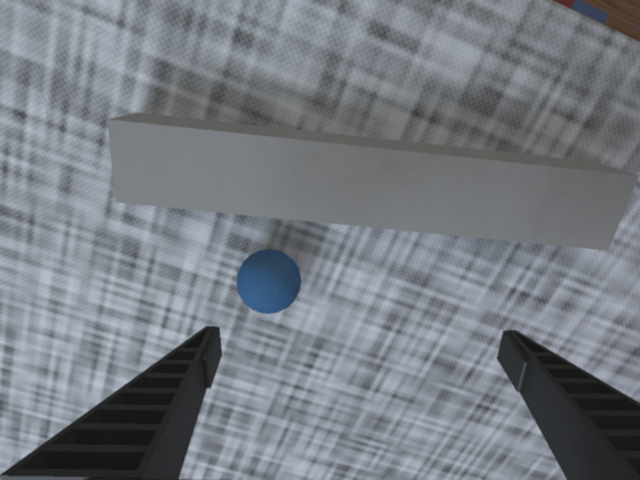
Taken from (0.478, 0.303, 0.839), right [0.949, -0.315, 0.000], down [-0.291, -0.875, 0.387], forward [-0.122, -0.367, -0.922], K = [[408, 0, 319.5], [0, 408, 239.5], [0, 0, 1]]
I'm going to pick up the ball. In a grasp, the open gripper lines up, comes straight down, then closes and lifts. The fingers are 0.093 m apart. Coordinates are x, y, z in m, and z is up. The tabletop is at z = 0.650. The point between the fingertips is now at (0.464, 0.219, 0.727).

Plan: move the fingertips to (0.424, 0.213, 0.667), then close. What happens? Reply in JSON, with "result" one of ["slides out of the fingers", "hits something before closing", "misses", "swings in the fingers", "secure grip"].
{"result": "secure grip"}

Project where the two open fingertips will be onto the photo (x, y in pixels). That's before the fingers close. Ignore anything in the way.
(178, 295) and (369, 297)

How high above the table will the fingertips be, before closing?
0.017 m

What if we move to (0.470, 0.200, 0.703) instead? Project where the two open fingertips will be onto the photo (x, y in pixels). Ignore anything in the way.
(266, 336) and (496, 339)

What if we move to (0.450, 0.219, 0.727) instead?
(182, 351) and (456, 355)

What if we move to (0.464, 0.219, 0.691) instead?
(240, 287) and (464, 290)

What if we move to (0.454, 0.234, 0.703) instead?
(193, 278) and (439, 281)

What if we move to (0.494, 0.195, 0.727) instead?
(327, 372) and (595, 375)

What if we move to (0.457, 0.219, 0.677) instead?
(231, 276) and (438, 279)
